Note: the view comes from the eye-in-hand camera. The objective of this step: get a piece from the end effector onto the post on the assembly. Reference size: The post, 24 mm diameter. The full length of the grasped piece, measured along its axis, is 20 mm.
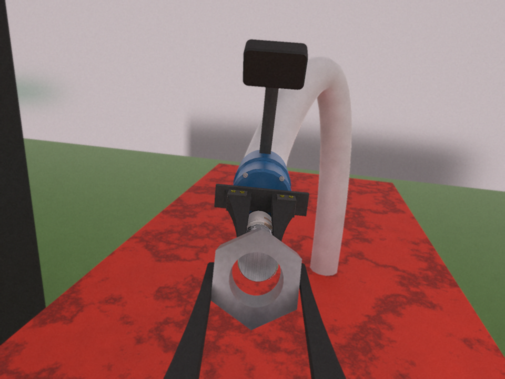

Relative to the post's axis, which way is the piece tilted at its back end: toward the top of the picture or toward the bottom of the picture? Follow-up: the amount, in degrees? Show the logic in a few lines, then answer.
Leading end at (256, 271)
20 mm back along its center line: (256, 279)
If it were straight, that would be at (255, 284)
The difference has a component of 4.4 px toward the top of the picture
At about 2.21 px/mm, that's 4.4 / 2.21 = 2.0 mm
Its back end leans asin(2.0 / 20) = 6° that way, so its leading end points toward the bottom of the picture
=> 6° up

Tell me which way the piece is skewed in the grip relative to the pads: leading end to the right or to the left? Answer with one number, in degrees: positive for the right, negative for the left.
0

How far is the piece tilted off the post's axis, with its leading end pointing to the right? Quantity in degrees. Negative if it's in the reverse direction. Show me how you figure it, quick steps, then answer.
Leading end at (256, 271)
20 mm back along its center line: (256, 279)
If it were straight, that would be at (255, 284)
The difference has a component of 0.4 px to the right
At about 2.25 px/mm, that's 0.4 / 2.25 = 0.2 mm
Its back end leans asin(0.2 / 20) = 1° that way, so its leading end points to the left
=> -1
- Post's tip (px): (257, 262)
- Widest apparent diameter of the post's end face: 38 px
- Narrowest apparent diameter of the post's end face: 38 px
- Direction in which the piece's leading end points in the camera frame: [0.01, 0.04, 1.00]
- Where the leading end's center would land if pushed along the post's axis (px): (256, 259)
